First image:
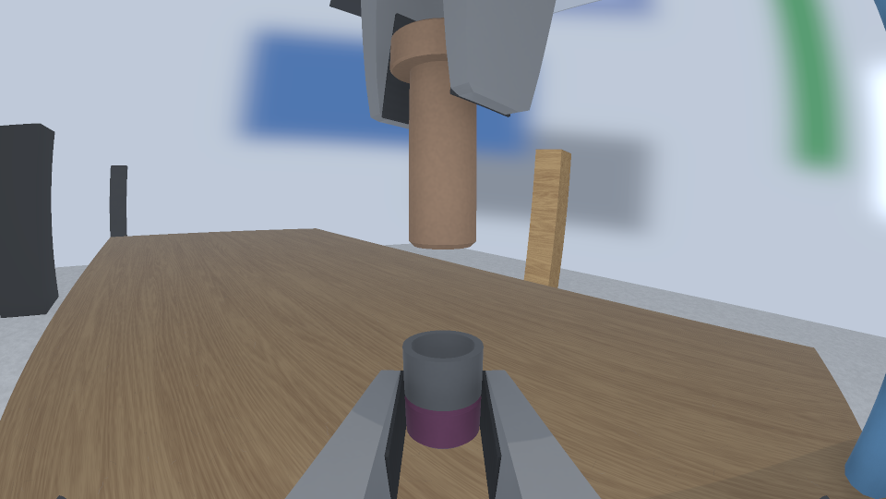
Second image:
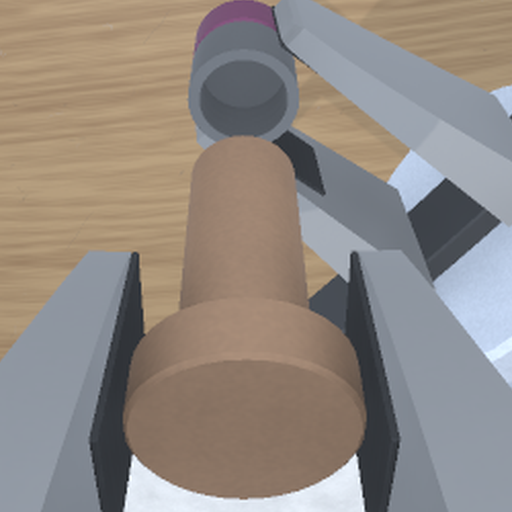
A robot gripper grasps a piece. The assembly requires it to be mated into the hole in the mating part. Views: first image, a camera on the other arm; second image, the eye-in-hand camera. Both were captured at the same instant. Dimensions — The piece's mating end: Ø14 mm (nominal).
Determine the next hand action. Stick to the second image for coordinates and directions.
It's lined up and straight, so slide it straight in.
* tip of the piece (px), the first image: (442, 245)
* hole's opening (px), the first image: (442, 344)
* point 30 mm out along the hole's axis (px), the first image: (442, 207)
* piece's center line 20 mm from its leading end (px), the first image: (442, 149)
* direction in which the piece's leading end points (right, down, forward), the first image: [0.00, 0.99, 0.15]
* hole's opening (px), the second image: (243, 100)
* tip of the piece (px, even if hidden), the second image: (243, 176)
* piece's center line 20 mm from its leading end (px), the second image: (243, 269)
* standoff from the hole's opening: 22 mm
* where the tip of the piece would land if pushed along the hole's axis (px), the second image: (243, 100)
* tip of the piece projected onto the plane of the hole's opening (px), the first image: (442, 344)
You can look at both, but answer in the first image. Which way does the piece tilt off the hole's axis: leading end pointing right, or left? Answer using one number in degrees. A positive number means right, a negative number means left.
0
